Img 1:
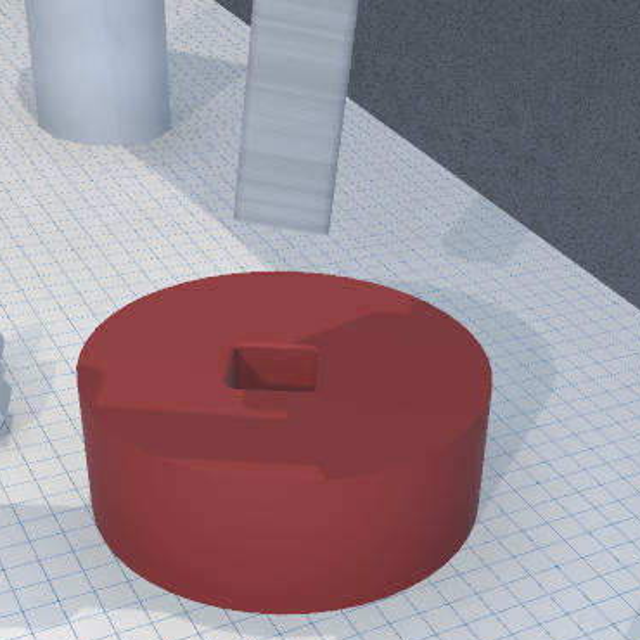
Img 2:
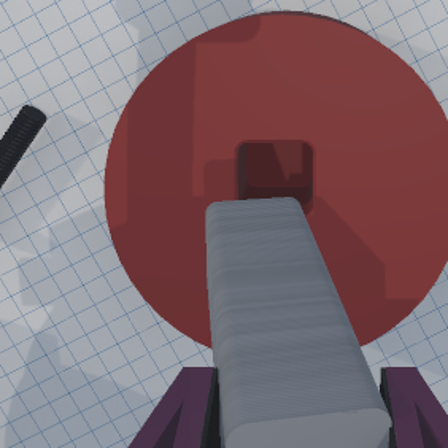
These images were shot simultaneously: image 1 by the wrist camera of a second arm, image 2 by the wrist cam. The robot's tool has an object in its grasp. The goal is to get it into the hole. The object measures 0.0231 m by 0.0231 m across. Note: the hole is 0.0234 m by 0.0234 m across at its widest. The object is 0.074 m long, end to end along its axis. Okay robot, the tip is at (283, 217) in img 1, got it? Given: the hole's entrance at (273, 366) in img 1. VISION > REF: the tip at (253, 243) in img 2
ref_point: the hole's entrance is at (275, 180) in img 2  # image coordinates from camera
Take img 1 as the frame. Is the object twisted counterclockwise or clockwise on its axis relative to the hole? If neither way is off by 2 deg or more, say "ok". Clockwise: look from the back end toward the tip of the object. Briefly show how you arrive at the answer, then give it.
Across its tip, its midline runs from (236, 209) to (329, 224)
Matched to the hole, that would run from (236, 209) to (329, 224)
So it's rolled about 0°
So: ok
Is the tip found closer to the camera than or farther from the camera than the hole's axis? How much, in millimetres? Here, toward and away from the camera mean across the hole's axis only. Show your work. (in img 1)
Img 1: tip at (283, 217), hole at (273, 366)
Img 2: tip at (253, 243), hole at (275, 180)
Let g be the gap along the axis, d the offset away from img 1's camera, and s the offset to the right in img 1
s ≈ 2.7 mm
In img 1 it looks 37.1 mm out along the axis: 0.86 g + 0.51 d = 37.1
In img 2 it looks -2.8 mm across the axis (right is positive): 0.98 d + 0.22 s = -2.8
Solving: g = 45.2 mm, d = -3.5 mm
So: closer, 3.5 mm
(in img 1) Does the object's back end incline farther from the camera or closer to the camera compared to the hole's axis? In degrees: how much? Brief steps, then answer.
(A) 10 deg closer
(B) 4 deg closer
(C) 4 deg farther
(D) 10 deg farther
If it were straight, the object would be seen about 66° from end-on
It's seen about 76° from end-on
Its back end leans 76 - 66 = 10° farther from the camera, so its tip points closer to the camera
So: D
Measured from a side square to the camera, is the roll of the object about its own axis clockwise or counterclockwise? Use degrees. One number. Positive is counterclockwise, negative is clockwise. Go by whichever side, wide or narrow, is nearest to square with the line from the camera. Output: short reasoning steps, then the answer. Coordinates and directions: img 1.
Across its tip, its midline runs from (236, 209) to (329, 224)
Square to the camera, that would run from (236, 210) to (329, 224)
So it's rolled about 1° clockwise
So: -1
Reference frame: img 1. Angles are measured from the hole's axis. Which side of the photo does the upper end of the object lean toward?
The right.
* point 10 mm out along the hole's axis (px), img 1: (273, 334)
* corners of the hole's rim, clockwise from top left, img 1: (233, 342), (318, 347), (315, 390), (225, 386)
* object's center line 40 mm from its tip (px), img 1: (301, 50)
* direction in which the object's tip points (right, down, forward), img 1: [-0.19, 0.89, 0.41]
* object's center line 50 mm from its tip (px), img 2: (284, 375)
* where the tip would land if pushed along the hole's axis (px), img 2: (264, 189)
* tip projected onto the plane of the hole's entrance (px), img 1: (283, 372)
